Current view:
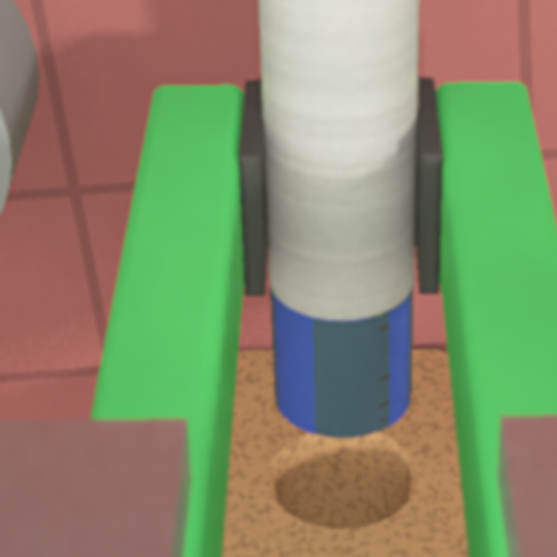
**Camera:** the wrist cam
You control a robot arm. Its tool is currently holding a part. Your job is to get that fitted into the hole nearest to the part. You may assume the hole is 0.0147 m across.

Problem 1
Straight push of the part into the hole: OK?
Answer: Yes. It's lined up and straight, so slide it straight in.
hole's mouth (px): (342, 476)
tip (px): (343, 395)
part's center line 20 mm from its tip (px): (341, 234)
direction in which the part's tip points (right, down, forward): [0.01, 0.86, 0.50]
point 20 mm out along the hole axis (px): (340, 325)
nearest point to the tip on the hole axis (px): (341, 395)
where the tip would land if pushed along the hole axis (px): (344, 476)
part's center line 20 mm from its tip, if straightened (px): (341, 234)
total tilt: 0°
